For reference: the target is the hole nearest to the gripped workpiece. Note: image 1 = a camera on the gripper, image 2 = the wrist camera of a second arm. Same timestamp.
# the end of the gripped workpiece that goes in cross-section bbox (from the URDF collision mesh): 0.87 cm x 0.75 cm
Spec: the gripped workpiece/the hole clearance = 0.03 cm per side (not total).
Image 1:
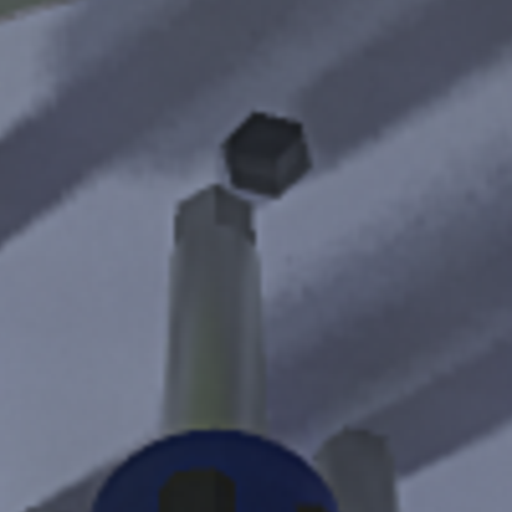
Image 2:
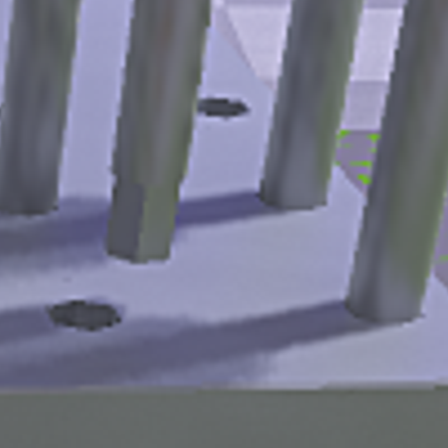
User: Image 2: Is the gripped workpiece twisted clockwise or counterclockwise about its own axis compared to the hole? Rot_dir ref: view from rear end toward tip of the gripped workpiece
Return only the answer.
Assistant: clockwise
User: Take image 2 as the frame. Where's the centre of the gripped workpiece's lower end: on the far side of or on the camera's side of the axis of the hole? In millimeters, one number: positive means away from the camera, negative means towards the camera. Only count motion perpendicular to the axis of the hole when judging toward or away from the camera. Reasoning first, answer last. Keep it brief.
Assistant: Image 2: tip at [136, 253], hole at [83, 315]
Image 1: tip at [214, 222], hole at [266, 155]
Let g be the gap along the axis, d the offset away from image 2's camera, and s the offset to the right in image 2
s ≈ 5.1 mm
In image 2 it looks 7.8 mm out along the axis: 0.92 g + 0.4 d = 7.8
In image 1 it looks 6.0 mm out along the axis: 0.36 g + 0.93 d - 0.06 s = 6.0
Solving: g = 6.6 mm, d = 4.2 mm
Final answer: 4.2
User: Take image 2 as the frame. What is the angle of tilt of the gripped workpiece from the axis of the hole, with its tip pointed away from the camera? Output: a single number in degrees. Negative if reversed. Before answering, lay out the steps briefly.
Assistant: Tip at [136, 253]
20 mm back along its center line: [160, 90]
If it were straight, that would be at [160, 91]
The difference has a component of 1.5 px away from the camera
At about 2.79 px/mm, that's 1.5 / 2.79 = 0.5 mm
Its rear end leans asin(0.5 / 20) = 1° that way, so its tip points towards the camera
Final answer: -1
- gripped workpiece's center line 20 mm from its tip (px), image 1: [214, 317]
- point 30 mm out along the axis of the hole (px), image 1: [273, 283]
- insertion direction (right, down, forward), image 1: [0.00, -0.58, 0.82]
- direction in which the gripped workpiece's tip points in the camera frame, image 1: [0.00, -0.60, 0.80]
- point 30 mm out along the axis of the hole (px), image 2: [116, 72]
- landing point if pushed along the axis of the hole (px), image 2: [129, 305]
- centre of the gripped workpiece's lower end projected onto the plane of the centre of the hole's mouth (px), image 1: [214, 196]
